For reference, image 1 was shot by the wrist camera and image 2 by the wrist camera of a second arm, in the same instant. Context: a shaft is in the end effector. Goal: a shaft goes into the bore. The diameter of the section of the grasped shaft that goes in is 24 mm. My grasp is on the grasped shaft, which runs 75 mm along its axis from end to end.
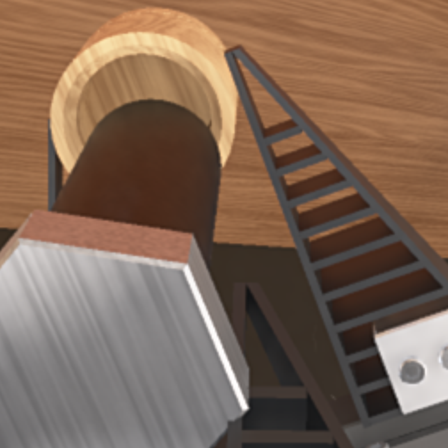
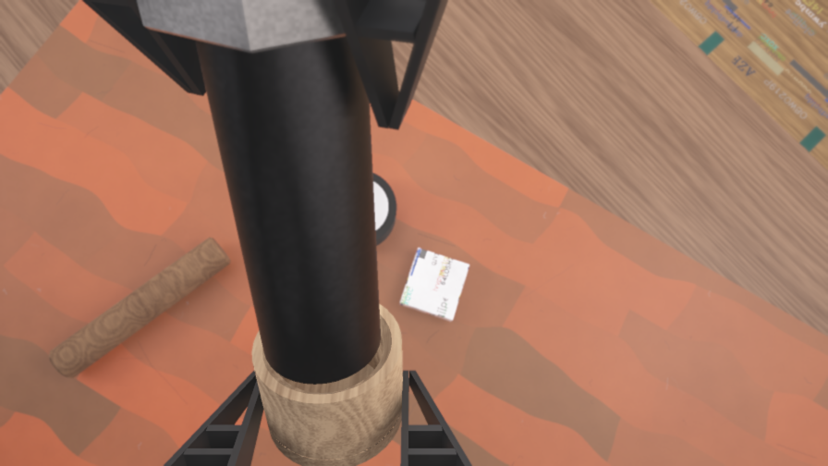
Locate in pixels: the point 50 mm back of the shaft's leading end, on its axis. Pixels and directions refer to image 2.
x=293, y=113
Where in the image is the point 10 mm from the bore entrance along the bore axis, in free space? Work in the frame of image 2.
x=323, y=309
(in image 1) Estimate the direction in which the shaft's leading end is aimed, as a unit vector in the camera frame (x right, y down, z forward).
[0.02, -0.22, 0.98]
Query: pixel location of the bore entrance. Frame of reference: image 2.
x=327, y=342
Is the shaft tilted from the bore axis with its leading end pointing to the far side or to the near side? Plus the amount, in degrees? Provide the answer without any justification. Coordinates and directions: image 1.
0°
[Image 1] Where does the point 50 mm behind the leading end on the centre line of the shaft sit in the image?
x=114, y=287
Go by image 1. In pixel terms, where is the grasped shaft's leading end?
x=152, y=166
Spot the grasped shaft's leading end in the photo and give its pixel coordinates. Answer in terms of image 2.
x=322, y=337
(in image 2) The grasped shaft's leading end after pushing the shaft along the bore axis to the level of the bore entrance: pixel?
x=326, y=363
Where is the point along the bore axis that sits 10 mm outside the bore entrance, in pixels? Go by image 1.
x=136, y=139
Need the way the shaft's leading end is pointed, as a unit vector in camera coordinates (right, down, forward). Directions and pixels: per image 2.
[0.00, 0.80, 0.60]
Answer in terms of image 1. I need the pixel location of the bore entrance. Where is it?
x=142, y=122
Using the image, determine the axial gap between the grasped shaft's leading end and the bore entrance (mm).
8 mm
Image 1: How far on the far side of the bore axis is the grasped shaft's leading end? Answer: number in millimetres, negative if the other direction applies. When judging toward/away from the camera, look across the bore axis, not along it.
4
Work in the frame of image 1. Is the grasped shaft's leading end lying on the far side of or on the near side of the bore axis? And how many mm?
far side, 4 mm
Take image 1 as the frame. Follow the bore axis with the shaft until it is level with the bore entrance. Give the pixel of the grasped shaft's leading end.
x=156, y=152
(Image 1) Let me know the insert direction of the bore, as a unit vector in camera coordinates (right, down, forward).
[0.02, -0.22, 0.98]
